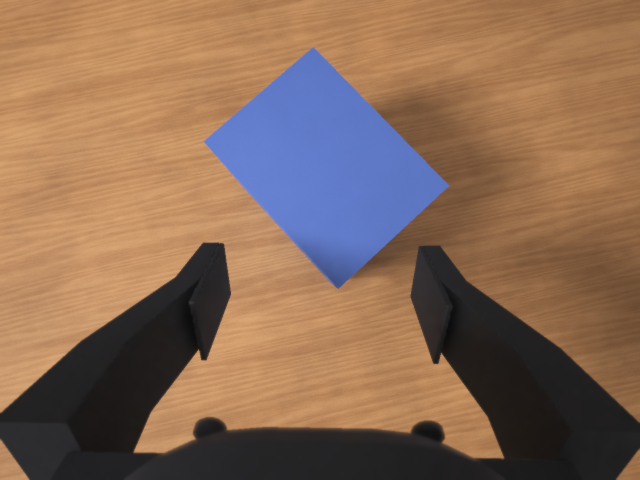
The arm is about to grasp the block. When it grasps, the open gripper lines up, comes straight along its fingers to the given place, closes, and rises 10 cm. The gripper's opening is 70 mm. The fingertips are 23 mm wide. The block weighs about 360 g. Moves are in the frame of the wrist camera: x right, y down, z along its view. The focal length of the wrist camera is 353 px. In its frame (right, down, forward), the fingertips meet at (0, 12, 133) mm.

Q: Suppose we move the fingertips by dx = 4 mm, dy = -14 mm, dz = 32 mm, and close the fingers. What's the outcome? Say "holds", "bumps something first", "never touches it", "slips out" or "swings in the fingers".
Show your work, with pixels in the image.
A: Open fingertips: (254, 234) and (404, 236)
Their height above the table: 57 mm
Way in: a finger hits the block at (410, 219).
Answer: bumps something first

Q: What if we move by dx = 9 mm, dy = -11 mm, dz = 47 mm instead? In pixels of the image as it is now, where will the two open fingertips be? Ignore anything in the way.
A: (269, 241) and (406, 242)
